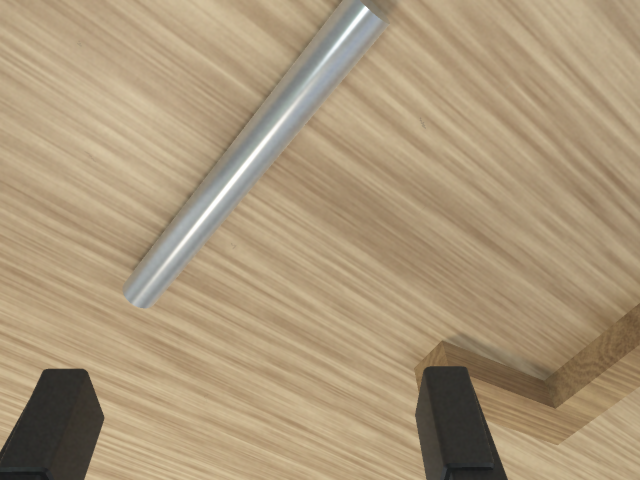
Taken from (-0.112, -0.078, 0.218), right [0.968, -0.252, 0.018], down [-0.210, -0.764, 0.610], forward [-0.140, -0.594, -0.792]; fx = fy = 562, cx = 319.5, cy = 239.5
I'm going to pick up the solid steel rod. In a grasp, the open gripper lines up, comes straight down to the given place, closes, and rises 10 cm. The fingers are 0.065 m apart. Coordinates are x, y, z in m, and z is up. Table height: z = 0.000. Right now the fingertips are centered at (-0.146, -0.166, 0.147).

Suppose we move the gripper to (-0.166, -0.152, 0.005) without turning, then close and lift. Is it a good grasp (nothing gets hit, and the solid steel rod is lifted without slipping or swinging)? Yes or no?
No

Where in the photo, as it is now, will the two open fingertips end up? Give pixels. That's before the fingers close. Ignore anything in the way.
(140, 79) and (307, 80)

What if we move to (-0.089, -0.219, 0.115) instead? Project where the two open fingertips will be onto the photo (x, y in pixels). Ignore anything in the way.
(401, 377) and (624, 375)

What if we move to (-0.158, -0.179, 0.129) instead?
(101, 375) and (368, 373)

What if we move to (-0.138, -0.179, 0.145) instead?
(165, 412) and (465, 410)
